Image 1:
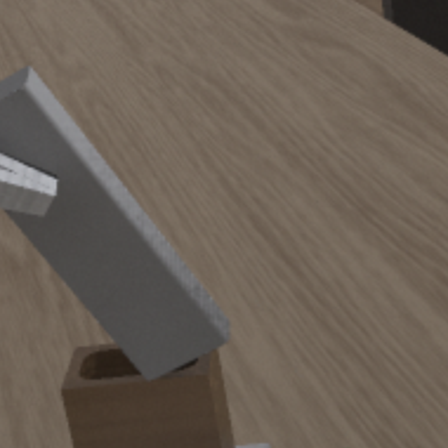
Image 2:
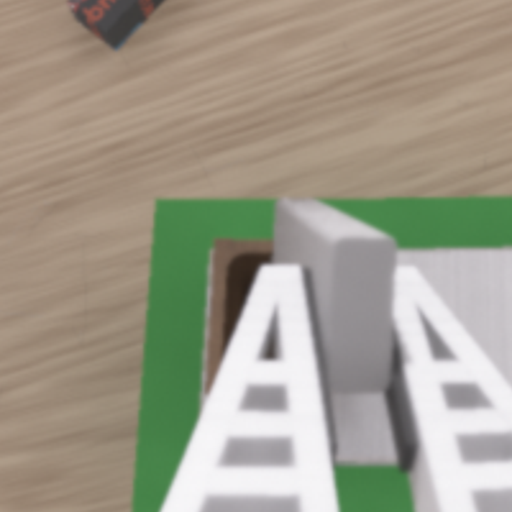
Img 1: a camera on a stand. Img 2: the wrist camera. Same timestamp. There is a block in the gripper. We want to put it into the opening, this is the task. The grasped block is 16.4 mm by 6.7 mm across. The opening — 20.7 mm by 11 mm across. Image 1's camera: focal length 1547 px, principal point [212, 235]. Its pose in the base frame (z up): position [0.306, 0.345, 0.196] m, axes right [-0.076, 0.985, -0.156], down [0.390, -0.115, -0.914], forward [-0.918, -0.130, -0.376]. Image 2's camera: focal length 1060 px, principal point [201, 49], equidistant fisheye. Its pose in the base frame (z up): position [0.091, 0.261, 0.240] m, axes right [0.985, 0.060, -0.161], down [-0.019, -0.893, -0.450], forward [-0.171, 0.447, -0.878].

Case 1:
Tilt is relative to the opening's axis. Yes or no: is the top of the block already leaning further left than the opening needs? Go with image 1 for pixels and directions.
yes
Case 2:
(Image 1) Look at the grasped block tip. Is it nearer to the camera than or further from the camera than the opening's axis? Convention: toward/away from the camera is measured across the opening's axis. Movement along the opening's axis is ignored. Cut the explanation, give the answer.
Nearer
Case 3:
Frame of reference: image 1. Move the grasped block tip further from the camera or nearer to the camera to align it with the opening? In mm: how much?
Further, 7 mm
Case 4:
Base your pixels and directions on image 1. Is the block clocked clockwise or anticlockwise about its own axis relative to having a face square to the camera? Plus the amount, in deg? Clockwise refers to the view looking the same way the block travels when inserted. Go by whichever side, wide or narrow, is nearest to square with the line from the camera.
Clockwise, 24°
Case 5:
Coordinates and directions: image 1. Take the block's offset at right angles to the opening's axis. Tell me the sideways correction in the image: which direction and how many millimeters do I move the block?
Left, 8 mm
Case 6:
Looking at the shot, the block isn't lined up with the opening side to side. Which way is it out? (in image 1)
Right
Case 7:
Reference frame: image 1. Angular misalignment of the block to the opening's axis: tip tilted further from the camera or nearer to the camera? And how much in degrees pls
Further, 8°
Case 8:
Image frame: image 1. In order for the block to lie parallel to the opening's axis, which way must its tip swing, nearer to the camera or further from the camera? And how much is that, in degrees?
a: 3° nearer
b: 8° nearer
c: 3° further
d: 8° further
b
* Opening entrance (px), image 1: [139, 360]
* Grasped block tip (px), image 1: [188, 350]
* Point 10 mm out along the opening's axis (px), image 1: [129, 308]
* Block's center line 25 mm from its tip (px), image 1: [103, 245]
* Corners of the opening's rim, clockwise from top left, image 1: [85, 351], [201, 339], [196, 369], [75, 381]
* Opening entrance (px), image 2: [258, 315]
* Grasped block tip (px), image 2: [294, 250]
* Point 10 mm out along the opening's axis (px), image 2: [251, 301]
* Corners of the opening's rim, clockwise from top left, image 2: [227, 252], [296, 252], [291, 381], [220, 380]
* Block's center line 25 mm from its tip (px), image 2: [318, 273]
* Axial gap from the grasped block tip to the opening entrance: 4 mm
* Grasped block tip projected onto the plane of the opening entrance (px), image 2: [296, 257]
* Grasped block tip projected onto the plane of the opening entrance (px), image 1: [191, 369]
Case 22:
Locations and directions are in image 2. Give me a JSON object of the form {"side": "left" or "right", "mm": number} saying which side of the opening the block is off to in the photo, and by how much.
{"side": "right", "mm": 9}
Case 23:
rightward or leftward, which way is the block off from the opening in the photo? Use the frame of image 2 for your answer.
rightward
